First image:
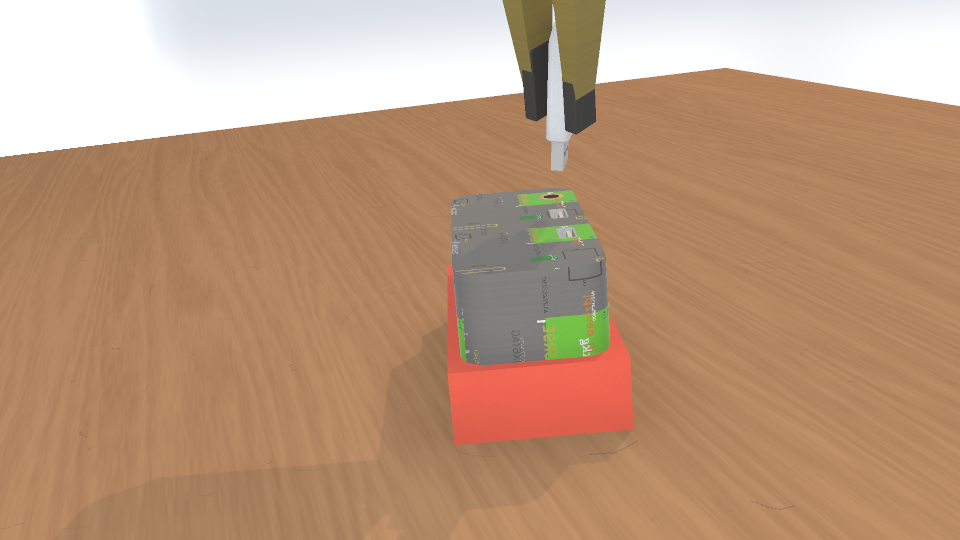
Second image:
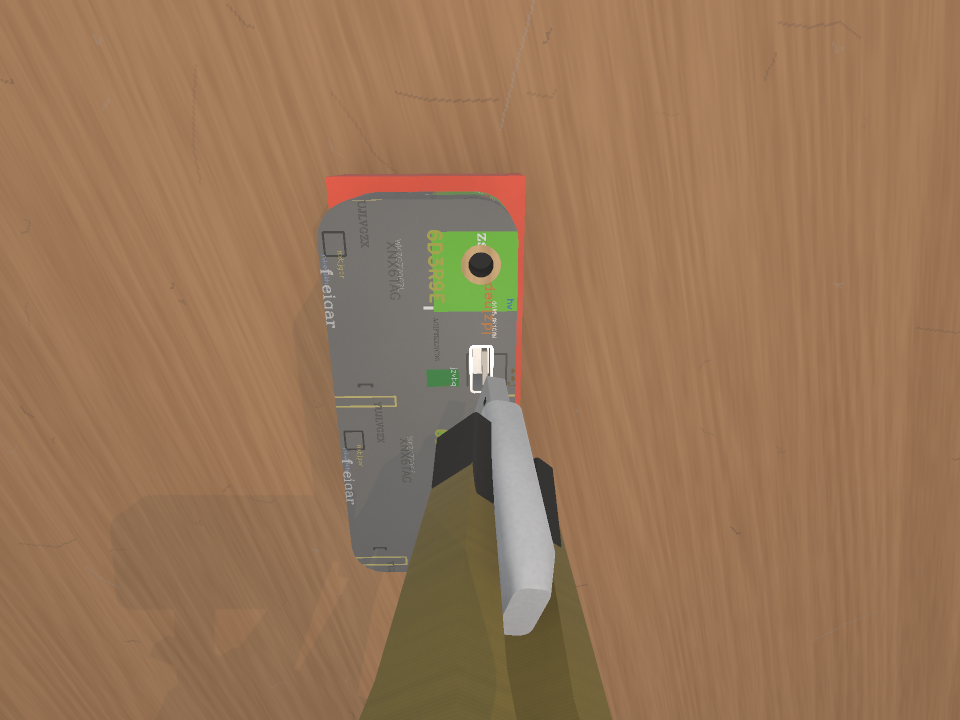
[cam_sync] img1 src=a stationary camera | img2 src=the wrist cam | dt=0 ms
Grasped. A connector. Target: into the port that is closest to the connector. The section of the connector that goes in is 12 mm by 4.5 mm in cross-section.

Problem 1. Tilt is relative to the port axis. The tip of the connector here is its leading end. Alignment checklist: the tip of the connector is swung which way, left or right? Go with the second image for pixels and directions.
left
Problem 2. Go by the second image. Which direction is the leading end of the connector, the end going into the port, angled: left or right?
left
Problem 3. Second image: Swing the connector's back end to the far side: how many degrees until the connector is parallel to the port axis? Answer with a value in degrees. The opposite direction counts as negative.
-13
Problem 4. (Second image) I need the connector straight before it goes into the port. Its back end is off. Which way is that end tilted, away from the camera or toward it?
Away from the camera.
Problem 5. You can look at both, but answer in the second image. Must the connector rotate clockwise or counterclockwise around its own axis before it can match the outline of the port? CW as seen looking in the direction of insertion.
Counterclockwise
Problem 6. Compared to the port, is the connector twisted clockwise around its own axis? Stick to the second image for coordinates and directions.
Yes
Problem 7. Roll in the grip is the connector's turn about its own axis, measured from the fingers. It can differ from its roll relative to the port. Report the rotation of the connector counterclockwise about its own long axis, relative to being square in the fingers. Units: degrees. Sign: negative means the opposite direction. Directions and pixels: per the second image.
30
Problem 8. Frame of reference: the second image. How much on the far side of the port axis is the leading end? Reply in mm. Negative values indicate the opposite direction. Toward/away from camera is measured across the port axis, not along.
-0.2
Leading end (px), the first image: (559, 164)
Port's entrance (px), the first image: (558, 213)
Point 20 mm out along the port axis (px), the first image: (555, 160)
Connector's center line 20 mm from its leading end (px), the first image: (561, 112)
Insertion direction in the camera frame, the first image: [0.08, 0.95, 0.29]
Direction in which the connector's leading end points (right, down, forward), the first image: [0.01, 0.87, 0.49]
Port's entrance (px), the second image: (481, 369)
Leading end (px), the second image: (488, 397)
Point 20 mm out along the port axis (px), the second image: (482, 401)
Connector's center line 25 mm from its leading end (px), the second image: (501, 475)
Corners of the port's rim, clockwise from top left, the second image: (472, 347), (490, 347), (490, 390), (472, 390)
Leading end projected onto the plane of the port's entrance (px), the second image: (486, 368)
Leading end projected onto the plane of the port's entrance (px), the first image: (562, 212)
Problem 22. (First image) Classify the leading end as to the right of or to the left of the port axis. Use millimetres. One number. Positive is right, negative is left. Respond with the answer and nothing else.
1.4
